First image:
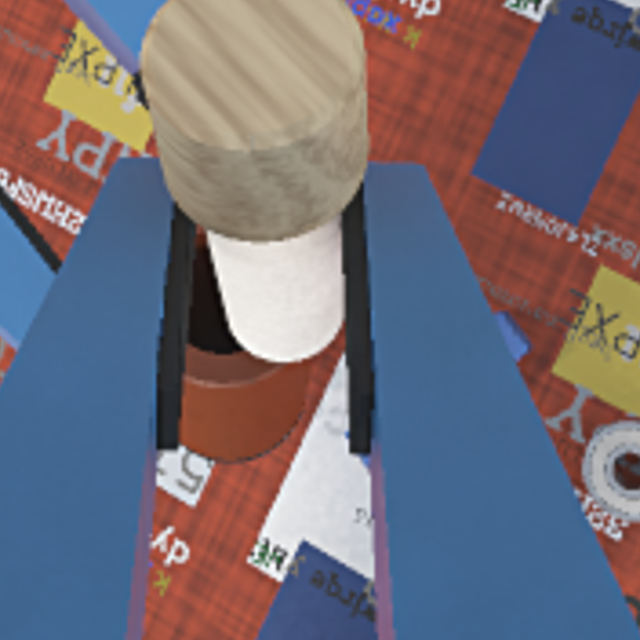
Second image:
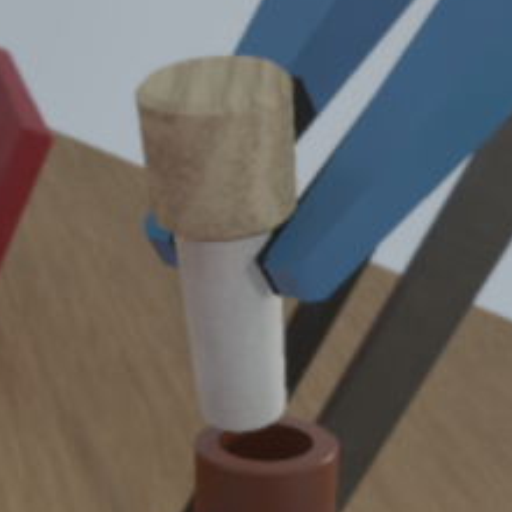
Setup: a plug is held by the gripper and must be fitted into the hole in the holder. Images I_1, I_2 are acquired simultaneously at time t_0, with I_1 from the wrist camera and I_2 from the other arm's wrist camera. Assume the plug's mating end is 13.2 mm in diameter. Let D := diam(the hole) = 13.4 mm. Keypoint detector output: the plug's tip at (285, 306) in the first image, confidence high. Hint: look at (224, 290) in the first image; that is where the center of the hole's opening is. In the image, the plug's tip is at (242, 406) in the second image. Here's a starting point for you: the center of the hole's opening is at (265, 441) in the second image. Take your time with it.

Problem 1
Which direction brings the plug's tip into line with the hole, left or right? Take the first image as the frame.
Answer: left
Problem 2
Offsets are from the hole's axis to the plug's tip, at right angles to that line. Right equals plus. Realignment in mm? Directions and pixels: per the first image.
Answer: -6.4 mm
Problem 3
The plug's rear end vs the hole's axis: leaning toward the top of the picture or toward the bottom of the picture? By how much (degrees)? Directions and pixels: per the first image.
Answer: 12.7° up
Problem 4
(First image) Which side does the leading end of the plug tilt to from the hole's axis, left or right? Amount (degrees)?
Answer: 4.3° right
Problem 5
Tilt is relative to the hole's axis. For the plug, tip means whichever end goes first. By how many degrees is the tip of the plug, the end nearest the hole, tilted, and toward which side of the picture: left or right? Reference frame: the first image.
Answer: 4.3° to the right
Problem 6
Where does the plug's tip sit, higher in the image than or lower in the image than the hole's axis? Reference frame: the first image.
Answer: lower
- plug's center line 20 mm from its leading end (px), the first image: (272, 210)
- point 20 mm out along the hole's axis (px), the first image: (220, 237)
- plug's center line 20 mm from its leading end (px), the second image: (231, 281)
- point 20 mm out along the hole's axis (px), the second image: (269, 302)
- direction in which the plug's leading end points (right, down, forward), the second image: [0.07, 0.79, 0.61]
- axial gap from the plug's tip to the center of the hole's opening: 2.8 mm
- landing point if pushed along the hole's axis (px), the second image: (242, 424)
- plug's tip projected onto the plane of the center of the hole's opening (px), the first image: (285, 313)
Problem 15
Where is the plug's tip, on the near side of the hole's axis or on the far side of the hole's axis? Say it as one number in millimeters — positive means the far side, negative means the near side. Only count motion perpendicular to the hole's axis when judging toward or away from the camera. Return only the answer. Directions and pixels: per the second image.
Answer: 6.0
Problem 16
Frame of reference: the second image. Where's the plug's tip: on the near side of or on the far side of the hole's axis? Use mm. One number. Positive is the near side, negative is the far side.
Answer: -6.0
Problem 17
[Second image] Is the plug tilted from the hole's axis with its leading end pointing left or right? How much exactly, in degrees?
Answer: 4.9° right
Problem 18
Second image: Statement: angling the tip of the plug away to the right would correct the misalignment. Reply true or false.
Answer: false
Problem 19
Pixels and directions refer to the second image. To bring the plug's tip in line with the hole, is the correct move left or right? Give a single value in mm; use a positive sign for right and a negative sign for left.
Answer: 3.4
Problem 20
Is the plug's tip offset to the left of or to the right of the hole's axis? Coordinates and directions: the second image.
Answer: left
